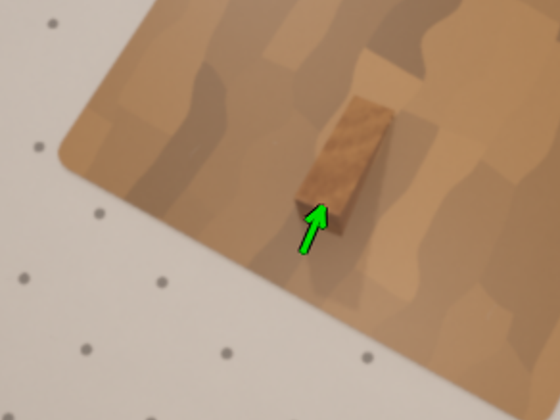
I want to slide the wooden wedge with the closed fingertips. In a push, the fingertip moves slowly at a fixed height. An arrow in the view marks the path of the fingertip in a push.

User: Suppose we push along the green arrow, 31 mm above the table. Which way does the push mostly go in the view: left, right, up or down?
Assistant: up

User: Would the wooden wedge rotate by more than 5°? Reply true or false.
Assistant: false
